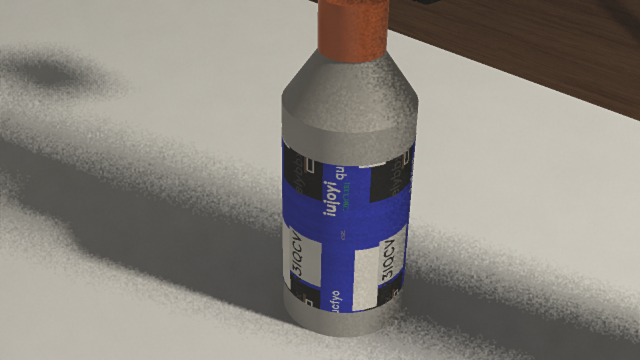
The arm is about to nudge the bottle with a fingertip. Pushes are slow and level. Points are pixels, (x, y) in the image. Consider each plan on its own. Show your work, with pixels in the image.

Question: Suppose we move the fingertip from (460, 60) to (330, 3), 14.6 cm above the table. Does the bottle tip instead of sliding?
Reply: Center of mass: (346, 185)
The push is 14.6 cm up, and the edge of the base is 2.9 cm past the center of mass.
Tipping takes table friction over about 0.2, and most tables have more.
Answer: Yes

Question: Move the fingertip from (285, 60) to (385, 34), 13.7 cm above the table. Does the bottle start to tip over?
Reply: Center of mass: (346, 185)
The push is 13.7 cm up, and the edge of the base is 2.9 cm past the center of mass.
Tipping takes table friction over about 0.2, and most tables have more.
Answer: Yes.
